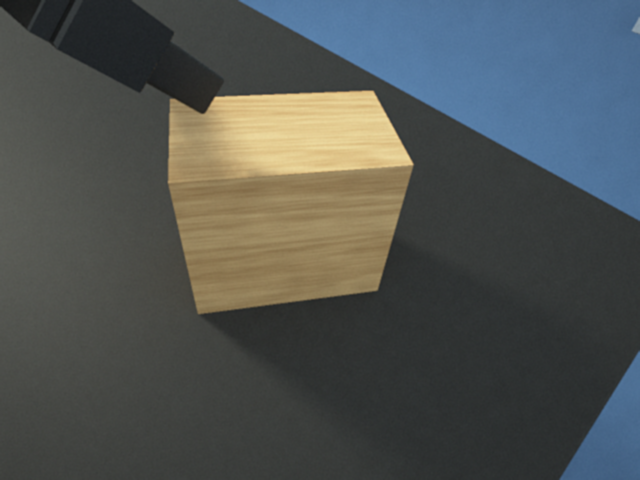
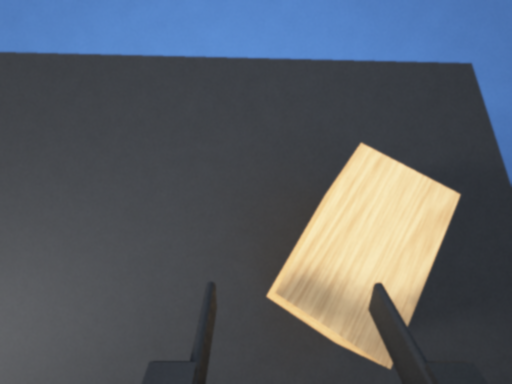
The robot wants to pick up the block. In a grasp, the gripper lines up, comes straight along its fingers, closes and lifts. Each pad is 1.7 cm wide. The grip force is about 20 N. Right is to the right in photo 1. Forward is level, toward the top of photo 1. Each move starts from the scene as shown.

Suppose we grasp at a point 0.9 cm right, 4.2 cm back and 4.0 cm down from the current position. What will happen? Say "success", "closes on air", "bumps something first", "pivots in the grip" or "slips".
slips

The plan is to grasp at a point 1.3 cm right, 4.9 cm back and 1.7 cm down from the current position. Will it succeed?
No

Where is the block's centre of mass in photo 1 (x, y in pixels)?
(284, 204)

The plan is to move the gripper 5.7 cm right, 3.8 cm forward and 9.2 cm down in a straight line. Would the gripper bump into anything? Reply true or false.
true
